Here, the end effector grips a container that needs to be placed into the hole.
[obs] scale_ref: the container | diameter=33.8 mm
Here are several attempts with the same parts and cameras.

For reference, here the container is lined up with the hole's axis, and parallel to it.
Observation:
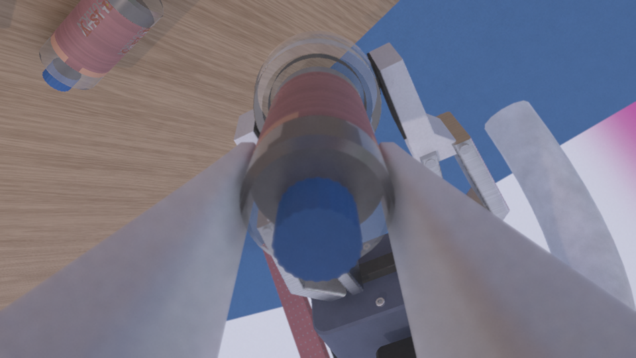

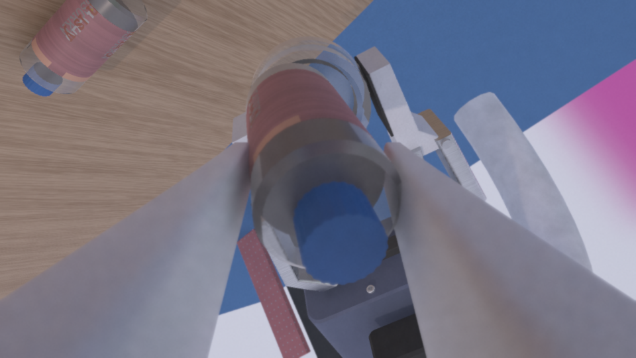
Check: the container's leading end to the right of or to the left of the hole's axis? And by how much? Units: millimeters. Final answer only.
left, 7.5 mm
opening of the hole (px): (311, 112)
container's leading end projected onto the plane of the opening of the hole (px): (290, 99)

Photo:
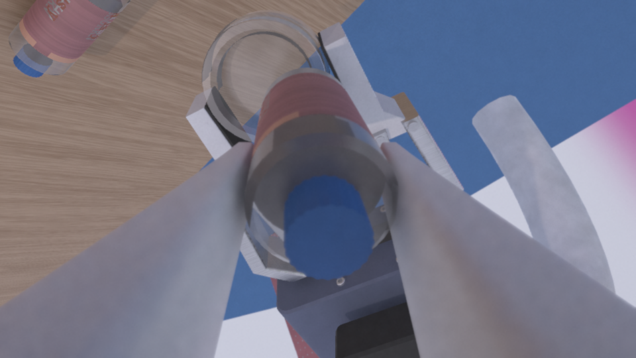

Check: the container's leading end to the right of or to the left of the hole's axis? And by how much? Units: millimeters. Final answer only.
right, 17.9 mm
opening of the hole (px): (264, 86)
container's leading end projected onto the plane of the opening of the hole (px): (306, 105)

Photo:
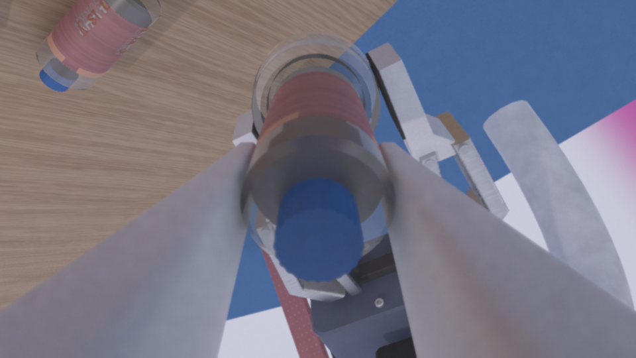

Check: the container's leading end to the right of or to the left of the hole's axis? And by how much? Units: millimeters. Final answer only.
0.0 mm
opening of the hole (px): (315, 110)
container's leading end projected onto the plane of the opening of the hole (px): (316, 110)

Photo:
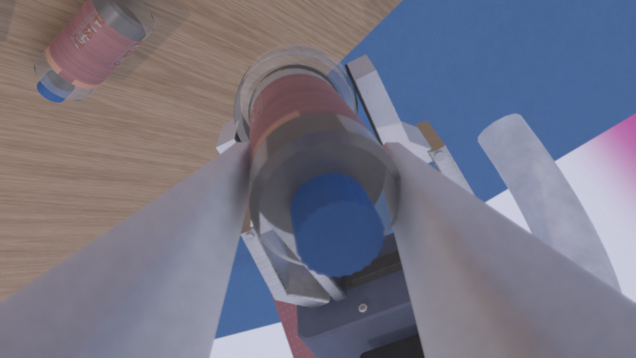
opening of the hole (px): (295, 118)
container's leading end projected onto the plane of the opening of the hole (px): (296, 109)

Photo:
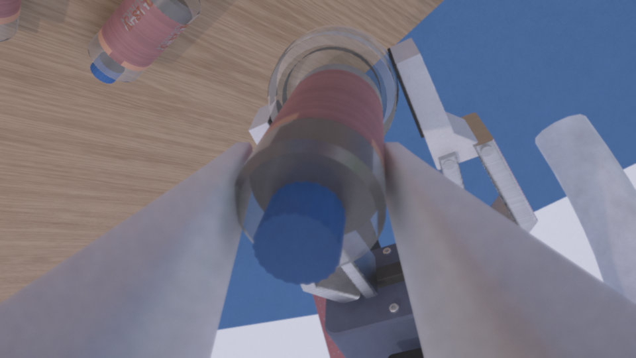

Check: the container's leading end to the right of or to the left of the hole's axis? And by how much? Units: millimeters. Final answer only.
right, 2.9 mm
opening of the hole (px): (330, 102)
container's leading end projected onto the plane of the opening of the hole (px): (337, 107)

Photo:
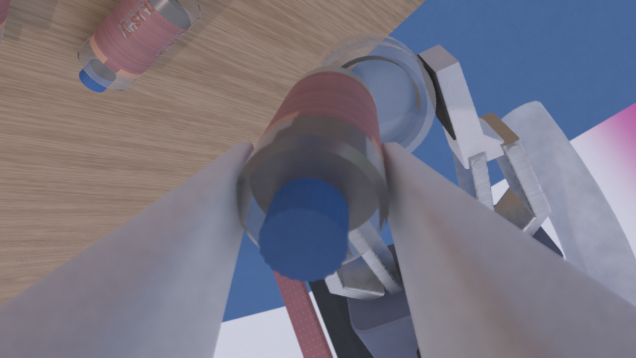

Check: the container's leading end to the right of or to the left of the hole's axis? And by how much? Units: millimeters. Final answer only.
left, 15.1 mm
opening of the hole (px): (372, 111)
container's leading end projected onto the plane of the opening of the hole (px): (330, 108)

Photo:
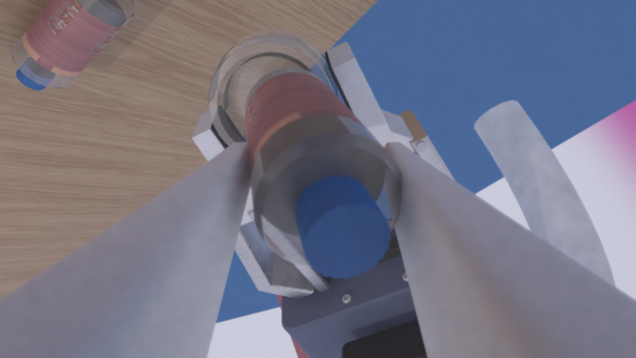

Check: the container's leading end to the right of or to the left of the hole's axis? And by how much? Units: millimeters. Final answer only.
right, 7.0 mm
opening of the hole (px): (271, 107)
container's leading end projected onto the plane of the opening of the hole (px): (290, 109)
